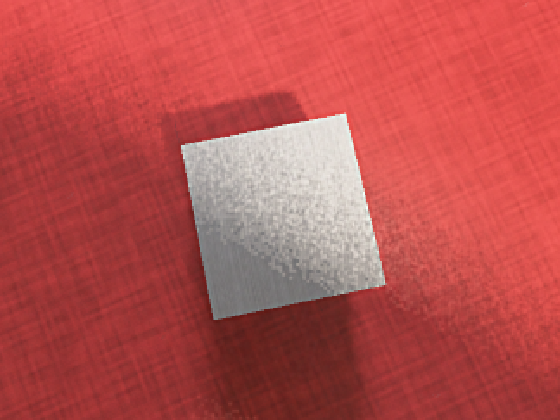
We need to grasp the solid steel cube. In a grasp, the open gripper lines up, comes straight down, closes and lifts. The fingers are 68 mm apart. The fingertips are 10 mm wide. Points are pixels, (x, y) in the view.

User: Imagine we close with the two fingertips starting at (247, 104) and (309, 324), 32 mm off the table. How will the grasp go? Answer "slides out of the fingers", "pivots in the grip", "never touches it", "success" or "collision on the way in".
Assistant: success
